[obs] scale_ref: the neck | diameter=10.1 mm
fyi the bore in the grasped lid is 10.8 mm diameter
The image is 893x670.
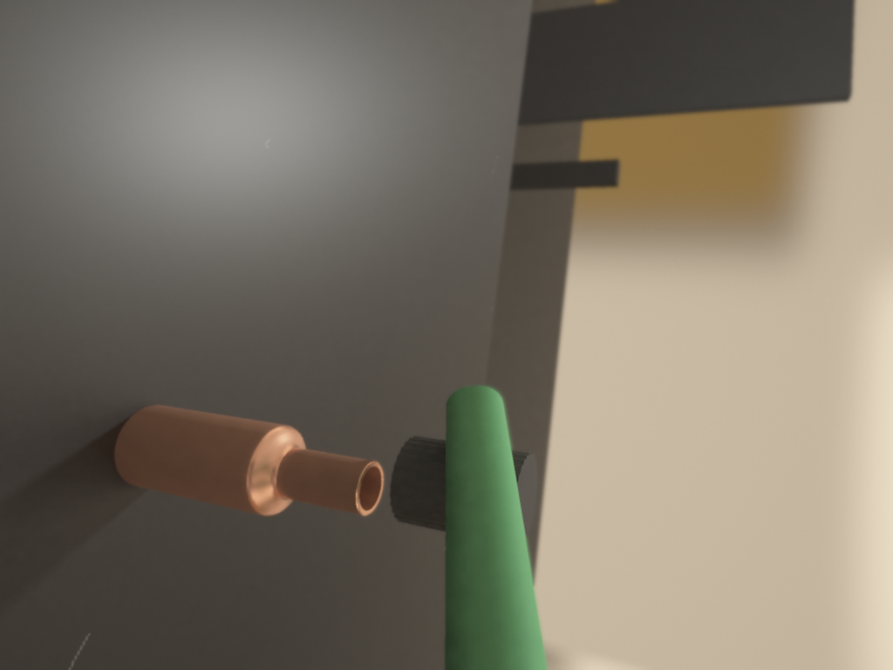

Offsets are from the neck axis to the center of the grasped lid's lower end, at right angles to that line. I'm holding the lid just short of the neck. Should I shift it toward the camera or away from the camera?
I should shift it toward the camera.
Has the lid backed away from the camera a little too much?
Yes
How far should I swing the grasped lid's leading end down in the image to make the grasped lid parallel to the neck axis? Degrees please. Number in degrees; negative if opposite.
0
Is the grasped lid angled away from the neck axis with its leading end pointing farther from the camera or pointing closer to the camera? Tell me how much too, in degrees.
0°
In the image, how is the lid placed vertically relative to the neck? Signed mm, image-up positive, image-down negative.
+3.1 mm
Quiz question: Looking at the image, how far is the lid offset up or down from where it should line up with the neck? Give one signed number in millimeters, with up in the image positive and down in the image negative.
+3.1 mm
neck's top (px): [370, 488]
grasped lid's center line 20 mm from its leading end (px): [510, 496]
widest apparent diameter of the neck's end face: 55 px
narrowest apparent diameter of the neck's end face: 25 px
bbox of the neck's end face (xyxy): [356, 461, 383, 515]
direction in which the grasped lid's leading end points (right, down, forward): [-0.92, -0.07, 0.38]
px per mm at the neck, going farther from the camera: 2.5
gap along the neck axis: 6.1 mm
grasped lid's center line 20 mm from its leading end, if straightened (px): [510, 496]
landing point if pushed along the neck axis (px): [382, 473]
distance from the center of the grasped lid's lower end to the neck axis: 4.5 mm
